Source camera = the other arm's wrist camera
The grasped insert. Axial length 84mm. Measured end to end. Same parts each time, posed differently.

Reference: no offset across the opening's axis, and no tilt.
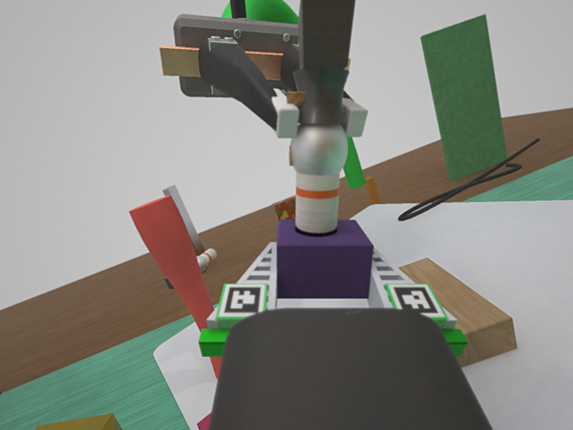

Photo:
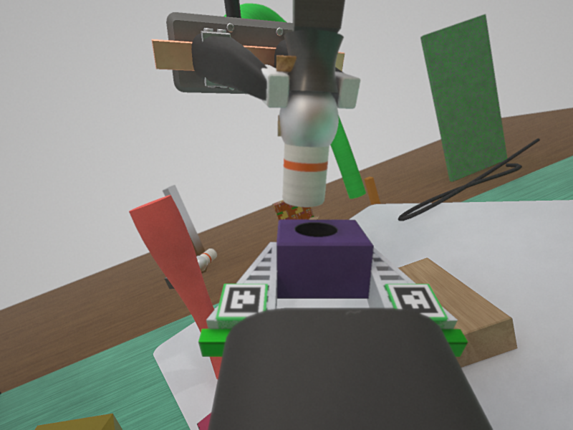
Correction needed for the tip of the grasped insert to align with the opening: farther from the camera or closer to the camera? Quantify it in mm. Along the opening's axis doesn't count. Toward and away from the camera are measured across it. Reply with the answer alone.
0.3 mm closer
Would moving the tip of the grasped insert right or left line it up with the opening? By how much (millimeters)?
6.0 mm right
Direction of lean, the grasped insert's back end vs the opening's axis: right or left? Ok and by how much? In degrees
3° right
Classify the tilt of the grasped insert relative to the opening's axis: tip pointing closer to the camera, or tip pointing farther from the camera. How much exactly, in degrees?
3° farther
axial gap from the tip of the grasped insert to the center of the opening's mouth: 13.2 mm

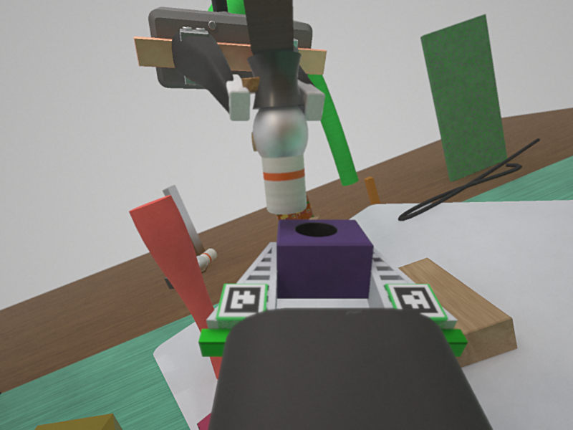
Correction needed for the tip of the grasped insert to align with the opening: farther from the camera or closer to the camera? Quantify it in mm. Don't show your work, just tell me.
4.9 mm closer
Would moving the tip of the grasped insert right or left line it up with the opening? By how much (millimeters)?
13.5 mm right
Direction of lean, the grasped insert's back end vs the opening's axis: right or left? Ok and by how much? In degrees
5° left
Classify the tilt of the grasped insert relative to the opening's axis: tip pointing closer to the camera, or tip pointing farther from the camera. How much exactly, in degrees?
0°
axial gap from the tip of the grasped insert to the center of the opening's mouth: 8.1 mm

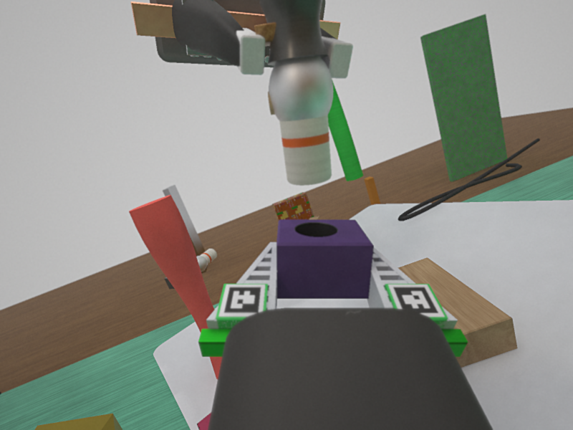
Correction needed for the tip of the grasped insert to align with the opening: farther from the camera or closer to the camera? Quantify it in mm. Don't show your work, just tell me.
4.1 mm farther
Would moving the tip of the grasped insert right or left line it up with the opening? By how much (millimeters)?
3.4 mm right
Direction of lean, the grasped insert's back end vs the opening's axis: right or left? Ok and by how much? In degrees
7° left
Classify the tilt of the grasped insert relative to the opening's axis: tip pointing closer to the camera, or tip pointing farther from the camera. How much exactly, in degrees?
5° farther
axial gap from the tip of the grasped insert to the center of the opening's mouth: 23.7 mm

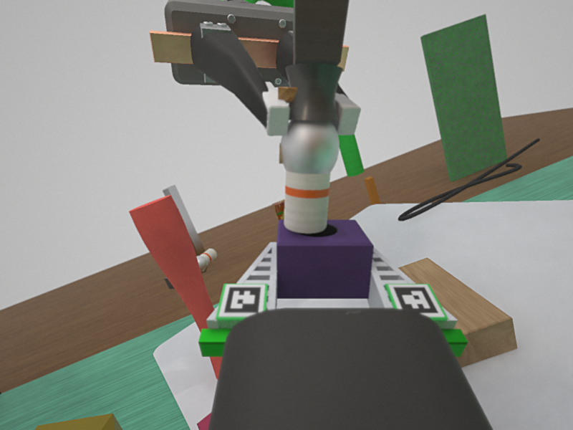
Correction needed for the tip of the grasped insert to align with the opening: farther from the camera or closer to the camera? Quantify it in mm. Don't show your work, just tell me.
3.4 mm farther
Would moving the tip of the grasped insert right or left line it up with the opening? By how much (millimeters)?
5.0 mm right
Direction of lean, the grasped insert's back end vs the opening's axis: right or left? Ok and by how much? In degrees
2° right
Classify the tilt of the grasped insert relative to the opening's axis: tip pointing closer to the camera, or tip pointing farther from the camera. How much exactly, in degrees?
1° closer
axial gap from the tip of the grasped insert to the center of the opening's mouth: 2.5 mm

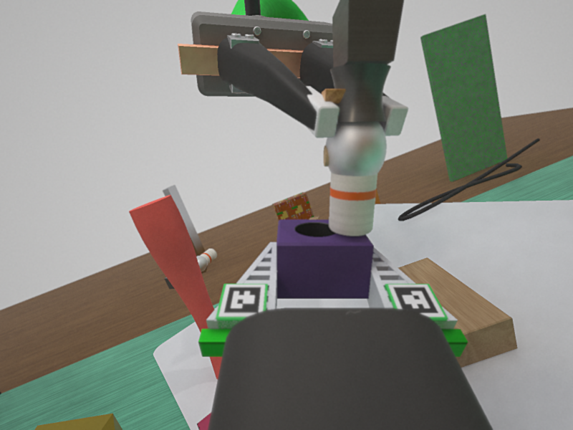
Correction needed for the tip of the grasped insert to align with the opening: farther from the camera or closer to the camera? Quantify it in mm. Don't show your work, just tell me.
2.4 mm farther
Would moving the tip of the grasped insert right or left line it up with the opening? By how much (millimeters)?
15.1 mm left
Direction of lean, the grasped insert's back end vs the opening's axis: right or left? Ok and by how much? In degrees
1° left
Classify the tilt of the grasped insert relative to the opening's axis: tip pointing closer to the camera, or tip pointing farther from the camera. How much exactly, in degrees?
0°
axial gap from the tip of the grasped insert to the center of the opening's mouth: 2.2 mm

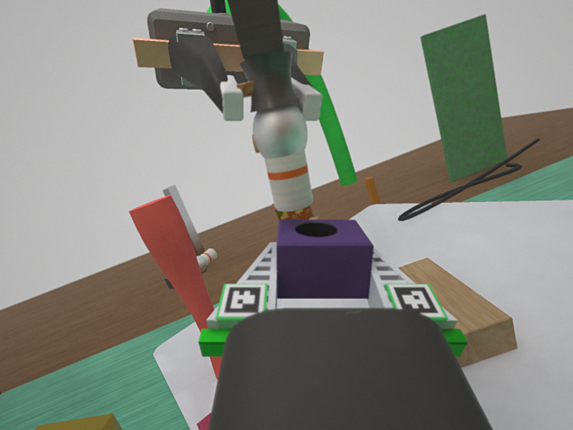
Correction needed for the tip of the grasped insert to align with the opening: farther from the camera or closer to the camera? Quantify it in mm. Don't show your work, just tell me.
9.2 mm closer
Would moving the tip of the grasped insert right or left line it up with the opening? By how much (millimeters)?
10.4 mm right
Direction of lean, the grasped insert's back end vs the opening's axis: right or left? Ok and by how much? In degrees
11° left
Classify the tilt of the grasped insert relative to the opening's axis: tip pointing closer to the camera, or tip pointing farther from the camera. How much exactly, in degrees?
3° farther
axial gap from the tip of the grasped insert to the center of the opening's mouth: 8.8 mm

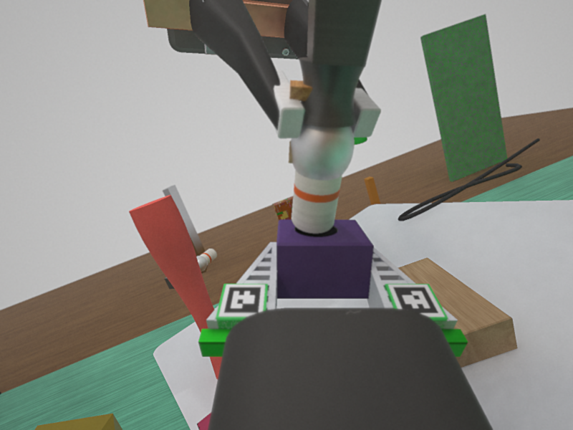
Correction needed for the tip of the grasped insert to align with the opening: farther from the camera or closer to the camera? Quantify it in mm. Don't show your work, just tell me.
2.9 mm farther
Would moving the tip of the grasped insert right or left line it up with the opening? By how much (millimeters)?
1.6 mm right
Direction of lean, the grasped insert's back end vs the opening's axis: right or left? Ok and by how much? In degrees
5° right
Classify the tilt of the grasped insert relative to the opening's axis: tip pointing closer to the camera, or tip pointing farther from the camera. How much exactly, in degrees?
15° farther
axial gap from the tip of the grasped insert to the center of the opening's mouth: 4.6 mm
